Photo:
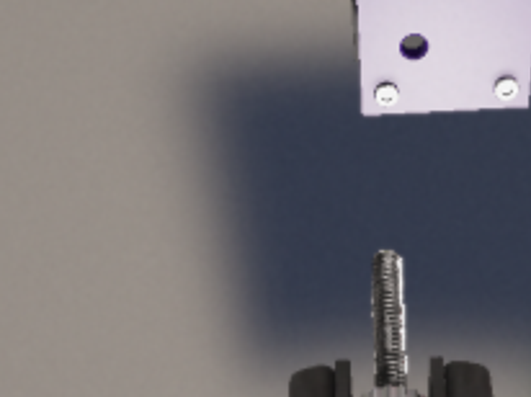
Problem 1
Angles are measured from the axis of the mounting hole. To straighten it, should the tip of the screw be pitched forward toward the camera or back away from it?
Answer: The tip should be pitched forward toward the camera.

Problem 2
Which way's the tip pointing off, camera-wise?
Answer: Away from the camera.

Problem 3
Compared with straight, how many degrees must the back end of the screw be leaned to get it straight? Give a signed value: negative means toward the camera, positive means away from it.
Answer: +2°

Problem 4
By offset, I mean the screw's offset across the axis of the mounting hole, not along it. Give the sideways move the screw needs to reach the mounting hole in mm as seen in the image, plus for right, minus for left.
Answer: +10.7 mm

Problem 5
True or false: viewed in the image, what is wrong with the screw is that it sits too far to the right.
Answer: False

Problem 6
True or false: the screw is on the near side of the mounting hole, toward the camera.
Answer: False

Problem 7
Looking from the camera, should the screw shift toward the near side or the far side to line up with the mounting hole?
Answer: Near side

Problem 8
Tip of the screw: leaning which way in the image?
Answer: Right

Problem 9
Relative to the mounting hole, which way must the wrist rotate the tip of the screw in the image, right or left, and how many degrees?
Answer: Left, 2 degrees

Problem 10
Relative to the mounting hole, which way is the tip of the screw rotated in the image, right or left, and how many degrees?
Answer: Right, 2 degrees
